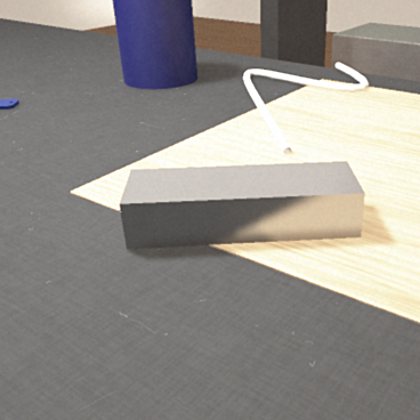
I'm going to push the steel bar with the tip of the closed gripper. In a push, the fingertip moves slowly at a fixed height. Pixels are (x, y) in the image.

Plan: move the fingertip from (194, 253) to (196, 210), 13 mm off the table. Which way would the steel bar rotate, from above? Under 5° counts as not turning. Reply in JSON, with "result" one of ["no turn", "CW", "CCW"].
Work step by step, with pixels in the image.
In the image, it goes mostly up.
The center of mass is at (243, 202).
The push's line passes left of the center of mass.
Pushing up, left of the center of mass, turns it clockwise.
Answer: {"result": "CW"}
